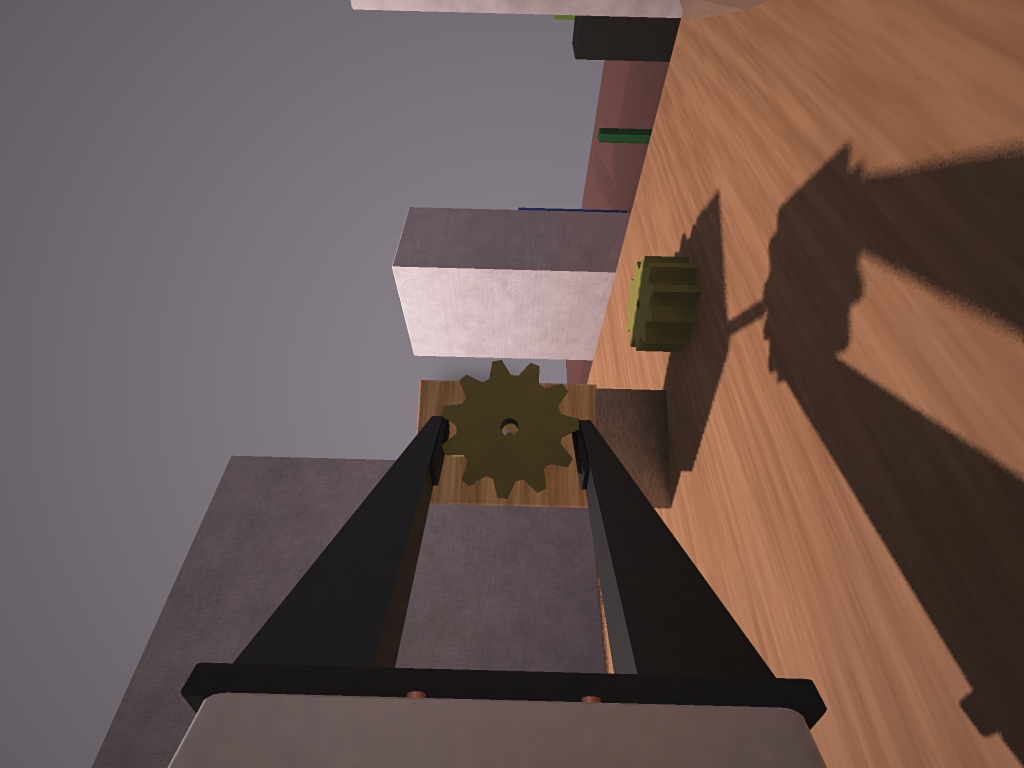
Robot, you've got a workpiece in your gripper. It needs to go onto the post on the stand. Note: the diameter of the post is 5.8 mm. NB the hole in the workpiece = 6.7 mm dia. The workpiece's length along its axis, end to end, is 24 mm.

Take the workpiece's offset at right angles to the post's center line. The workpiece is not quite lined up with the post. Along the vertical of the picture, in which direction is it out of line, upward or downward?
Upward
